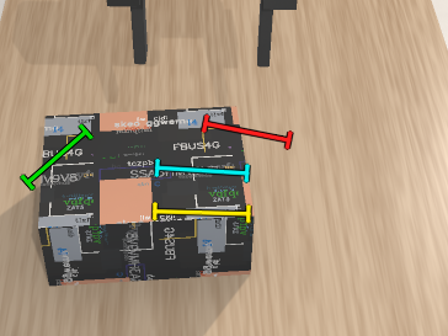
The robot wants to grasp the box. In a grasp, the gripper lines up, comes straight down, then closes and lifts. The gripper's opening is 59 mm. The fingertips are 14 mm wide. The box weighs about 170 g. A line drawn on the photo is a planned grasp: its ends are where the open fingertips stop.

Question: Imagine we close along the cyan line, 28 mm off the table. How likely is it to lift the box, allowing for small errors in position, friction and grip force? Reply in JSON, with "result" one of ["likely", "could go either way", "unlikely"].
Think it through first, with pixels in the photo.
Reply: Open fingertips: [157, 167] and [246, 173]
Way in: a finger hits the box at [155, 132].
Answer: {"result": "unlikely"}
